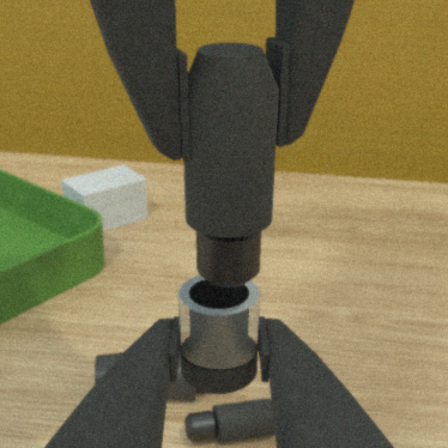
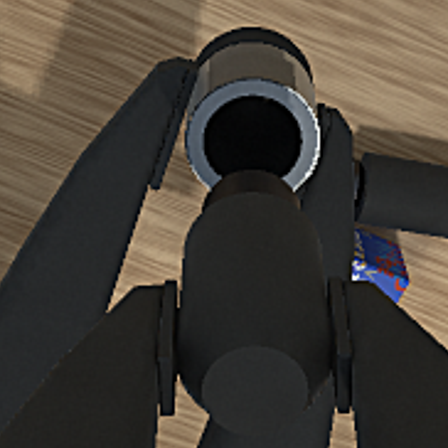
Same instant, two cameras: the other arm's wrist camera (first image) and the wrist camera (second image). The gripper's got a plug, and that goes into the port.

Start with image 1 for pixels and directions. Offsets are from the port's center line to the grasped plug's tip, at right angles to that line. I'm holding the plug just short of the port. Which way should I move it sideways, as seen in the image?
Left.

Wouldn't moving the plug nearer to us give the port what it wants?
No

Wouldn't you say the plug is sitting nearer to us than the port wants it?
Yes

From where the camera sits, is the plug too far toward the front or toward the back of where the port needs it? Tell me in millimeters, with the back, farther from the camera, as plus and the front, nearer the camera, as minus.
-6 mm
